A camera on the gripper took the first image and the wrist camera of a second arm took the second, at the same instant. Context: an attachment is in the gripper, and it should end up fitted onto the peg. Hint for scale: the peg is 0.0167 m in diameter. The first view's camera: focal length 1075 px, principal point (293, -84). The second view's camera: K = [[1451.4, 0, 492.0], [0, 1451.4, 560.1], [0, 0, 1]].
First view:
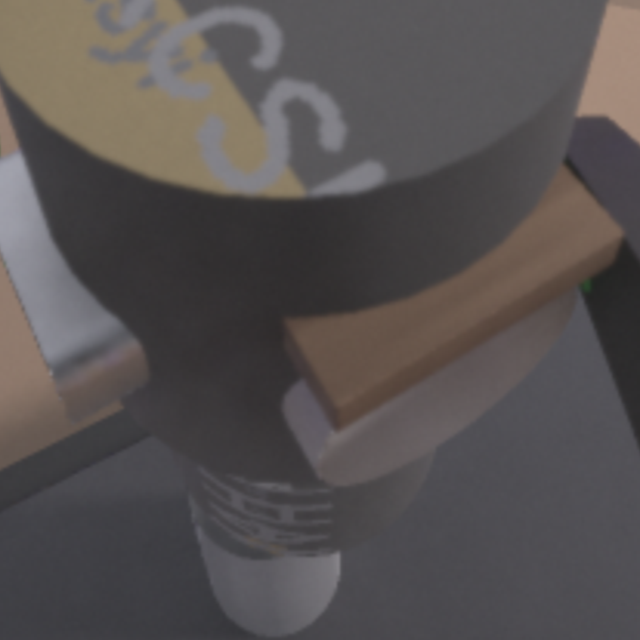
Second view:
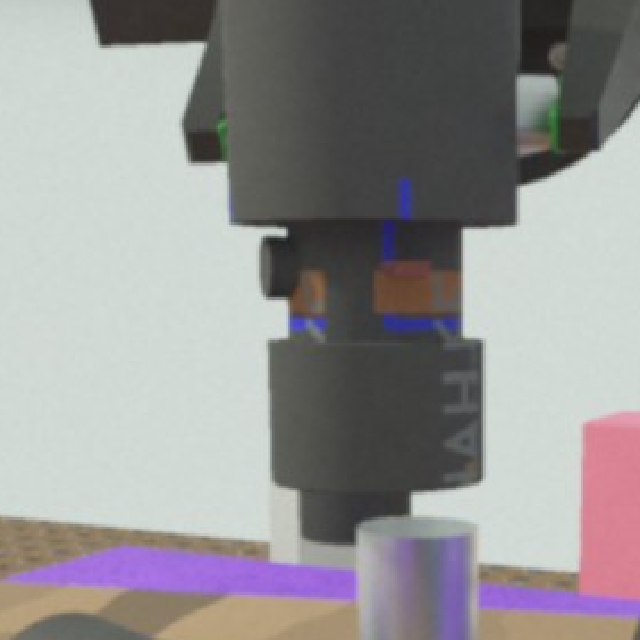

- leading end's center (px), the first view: (303, 407)
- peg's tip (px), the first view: (263, 473)
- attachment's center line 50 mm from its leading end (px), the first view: (295, 138)
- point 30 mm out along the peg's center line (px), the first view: (246, 348)
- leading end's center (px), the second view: (378, 480)
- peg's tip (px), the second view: (418, 526)
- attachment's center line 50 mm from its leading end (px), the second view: (372, 94)
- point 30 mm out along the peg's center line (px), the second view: (418, 306)
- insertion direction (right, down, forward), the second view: [-0.01, 0.98, 0.20]
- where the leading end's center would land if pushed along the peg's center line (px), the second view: (378, 530)
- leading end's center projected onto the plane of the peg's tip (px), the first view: (304, 433)

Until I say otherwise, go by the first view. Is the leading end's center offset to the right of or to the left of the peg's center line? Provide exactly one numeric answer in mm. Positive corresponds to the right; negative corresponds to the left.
5

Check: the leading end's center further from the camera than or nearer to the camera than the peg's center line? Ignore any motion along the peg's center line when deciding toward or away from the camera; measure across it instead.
further

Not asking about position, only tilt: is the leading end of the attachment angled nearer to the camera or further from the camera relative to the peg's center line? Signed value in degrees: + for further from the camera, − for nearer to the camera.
1

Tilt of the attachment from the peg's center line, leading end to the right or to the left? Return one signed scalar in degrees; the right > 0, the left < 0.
-1
